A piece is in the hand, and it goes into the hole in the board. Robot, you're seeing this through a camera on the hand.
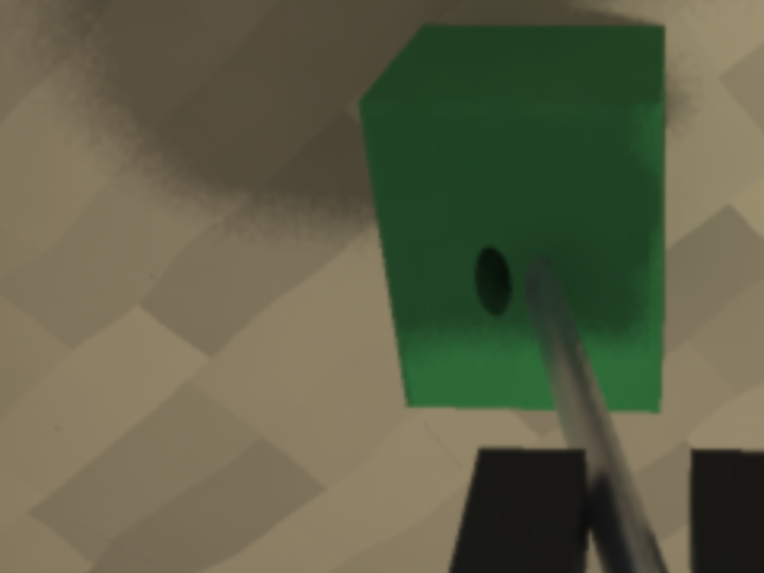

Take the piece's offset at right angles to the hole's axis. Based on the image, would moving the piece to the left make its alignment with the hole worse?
No

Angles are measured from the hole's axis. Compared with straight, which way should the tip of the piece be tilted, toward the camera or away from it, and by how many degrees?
Toward the camera, 11°

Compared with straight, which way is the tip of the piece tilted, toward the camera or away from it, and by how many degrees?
Away from the camera, 11°

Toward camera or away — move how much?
3 mm away from the camera.

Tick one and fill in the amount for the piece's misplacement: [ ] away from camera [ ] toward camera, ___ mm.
Toward camera, 3 mm

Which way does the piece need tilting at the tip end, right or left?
Right

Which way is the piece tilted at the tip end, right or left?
Left
